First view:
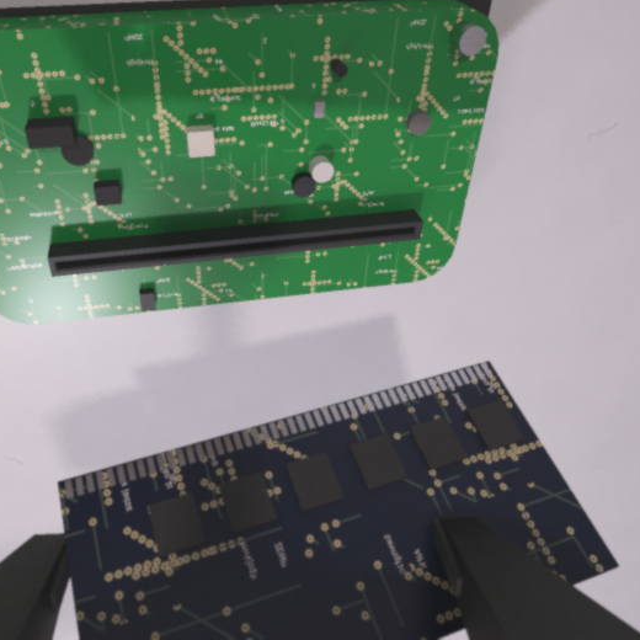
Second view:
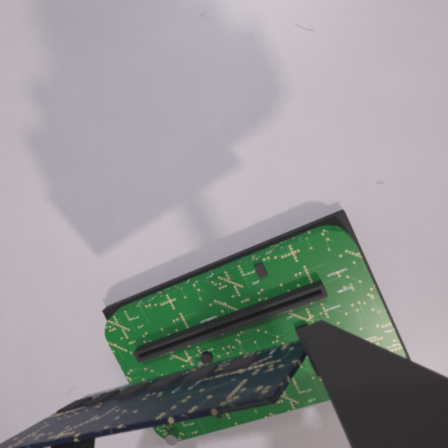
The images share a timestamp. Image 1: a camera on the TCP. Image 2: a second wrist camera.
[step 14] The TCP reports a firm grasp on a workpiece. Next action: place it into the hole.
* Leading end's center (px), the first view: (292, 416)
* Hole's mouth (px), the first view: (243, 248)
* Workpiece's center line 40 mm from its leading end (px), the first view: (371, 616)
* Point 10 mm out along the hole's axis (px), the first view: (249, 268)
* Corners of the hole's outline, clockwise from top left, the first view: (64, 262), (409, 228), (407, 234), (66, 269)
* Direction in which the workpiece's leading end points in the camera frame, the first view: [-0.31, -0.77, 0.56]
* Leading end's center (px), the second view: (185, 371)
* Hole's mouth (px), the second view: (223, 327)
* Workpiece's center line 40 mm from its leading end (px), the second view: (114, 422)
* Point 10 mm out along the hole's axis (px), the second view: (220, 337)
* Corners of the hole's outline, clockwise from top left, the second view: (141, 354), (315, 291), (317, 295), (143, 357)
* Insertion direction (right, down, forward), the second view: [0.22, -0.20, 0.96]
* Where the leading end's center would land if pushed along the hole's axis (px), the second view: (210, 310)
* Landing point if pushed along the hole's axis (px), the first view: (252, 277)
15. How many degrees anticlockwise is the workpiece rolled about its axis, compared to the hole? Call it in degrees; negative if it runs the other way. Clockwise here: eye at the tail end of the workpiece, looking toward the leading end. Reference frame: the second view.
0
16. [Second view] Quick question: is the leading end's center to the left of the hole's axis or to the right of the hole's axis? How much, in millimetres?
Left, 8.7 mm
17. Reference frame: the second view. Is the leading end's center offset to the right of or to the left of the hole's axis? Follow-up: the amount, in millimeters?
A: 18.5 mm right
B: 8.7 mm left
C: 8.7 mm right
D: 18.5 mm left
B
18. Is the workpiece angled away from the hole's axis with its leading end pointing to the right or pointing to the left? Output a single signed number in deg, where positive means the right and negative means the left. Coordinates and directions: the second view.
18
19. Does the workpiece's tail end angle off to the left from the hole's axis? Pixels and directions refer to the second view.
Yes
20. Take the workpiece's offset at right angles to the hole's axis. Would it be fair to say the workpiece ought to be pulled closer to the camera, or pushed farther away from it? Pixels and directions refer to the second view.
pushed
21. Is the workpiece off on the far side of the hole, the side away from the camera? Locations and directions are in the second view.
No
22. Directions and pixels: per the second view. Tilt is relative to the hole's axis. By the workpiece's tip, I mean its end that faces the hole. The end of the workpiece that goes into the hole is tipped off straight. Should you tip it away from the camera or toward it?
toward
